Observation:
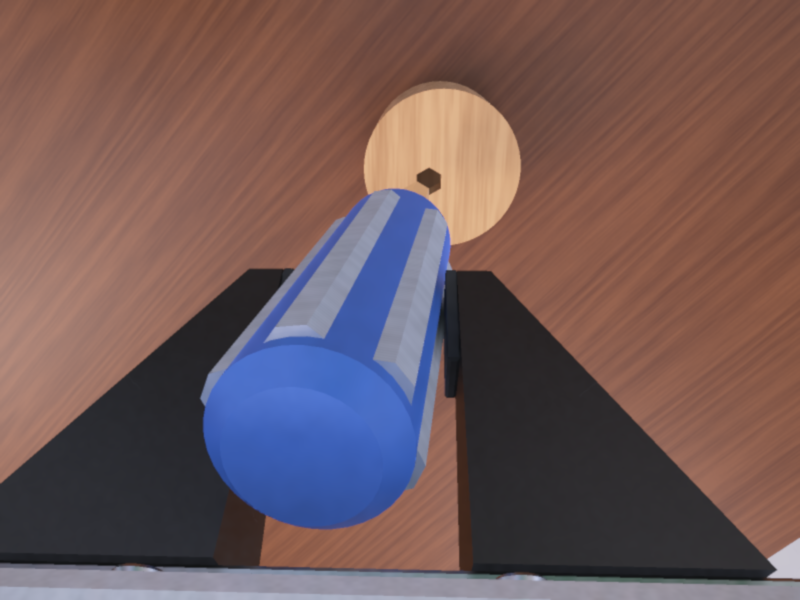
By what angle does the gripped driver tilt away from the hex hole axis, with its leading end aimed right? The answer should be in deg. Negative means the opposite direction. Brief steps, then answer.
Leading end at (416, 195)
50 mm back along its center line: (392, 250)
If it were straight, that would be at (415, 250)
The difference has a component of 23.0 px left
At about 4.99 px/mm, that's 23.0 / 4.99 = 4.6 mm
Its rear end leans asin(4.6 / 50) = 5° that way, so its leading end points right
=> 5
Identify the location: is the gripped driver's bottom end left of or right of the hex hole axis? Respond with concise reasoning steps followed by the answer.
Leading end at (416, 195), hex hole at (428, 181)
Gap along the axis ≈ 15.6 mm
Pushed straight in, it lands at (416, 183)
Its miss has a component of 11.9 px left
Scale that way ≈ 3.4 px/mm
Offset = 11.9 / 3.4 = 3.5 mm
=> left
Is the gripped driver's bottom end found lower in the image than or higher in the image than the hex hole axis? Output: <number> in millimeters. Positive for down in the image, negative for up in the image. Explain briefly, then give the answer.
Leading end at (416, 195), hex hole at (428, 181)
Gap along the axis ≈ 15.6 mm
Pushed straight in, it lands at (416, 183)
Its miss has a component of 1.9 px down in the image
Scale that way ≈ 3.38 px/mm
Offset = 1.9 / 3.38 = 0.6 mm
=> 0.6
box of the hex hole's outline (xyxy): [416, 168, 441, 194]
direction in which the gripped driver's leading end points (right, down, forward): [0.12, -0.37, 0.92]
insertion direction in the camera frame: [0.03, -0.37, 0.93]
